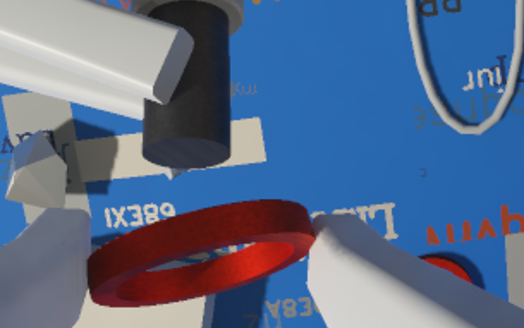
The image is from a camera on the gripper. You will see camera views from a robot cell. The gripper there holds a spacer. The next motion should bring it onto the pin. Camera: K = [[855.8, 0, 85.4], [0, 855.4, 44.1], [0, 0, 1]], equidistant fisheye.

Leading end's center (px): (196, 242)
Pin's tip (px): (186, 154)
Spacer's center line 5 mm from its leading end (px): (204, 273)
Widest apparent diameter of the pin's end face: 89 px
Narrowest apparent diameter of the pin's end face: 31 px
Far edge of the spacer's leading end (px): (195, 268)
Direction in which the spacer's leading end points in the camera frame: [-0.19, -0.85, 0.48]
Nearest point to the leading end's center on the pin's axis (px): (184, 270)
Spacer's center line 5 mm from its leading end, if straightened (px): (196, 274)
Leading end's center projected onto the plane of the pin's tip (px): (198, 111)
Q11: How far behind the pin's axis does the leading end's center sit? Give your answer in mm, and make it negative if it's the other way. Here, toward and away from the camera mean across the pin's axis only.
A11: -19.4
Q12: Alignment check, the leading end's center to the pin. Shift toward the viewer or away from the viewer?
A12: Away
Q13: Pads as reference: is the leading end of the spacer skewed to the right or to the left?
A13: Left
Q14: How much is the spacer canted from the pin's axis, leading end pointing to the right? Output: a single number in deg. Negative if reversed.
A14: -15
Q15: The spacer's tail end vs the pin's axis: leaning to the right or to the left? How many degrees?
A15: Right, 15°
